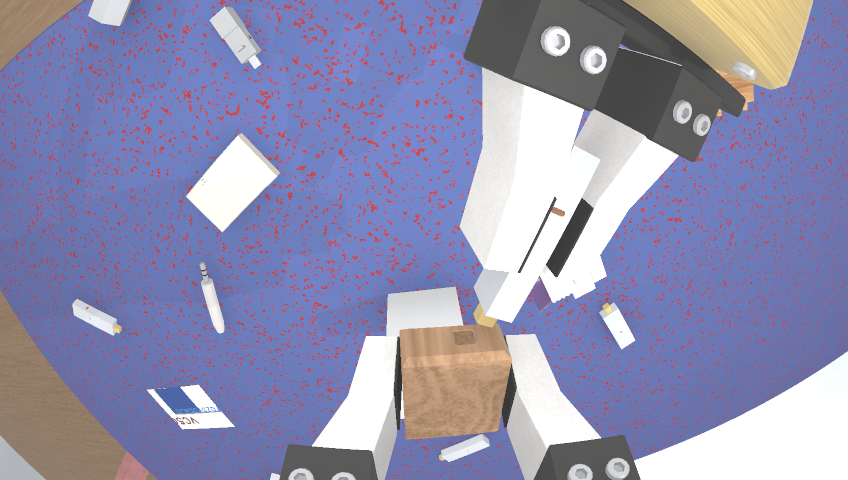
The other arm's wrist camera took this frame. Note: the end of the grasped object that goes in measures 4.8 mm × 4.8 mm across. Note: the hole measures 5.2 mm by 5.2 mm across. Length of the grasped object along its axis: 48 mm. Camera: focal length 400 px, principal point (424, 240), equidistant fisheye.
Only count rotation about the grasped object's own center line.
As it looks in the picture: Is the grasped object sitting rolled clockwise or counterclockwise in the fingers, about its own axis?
clockwise
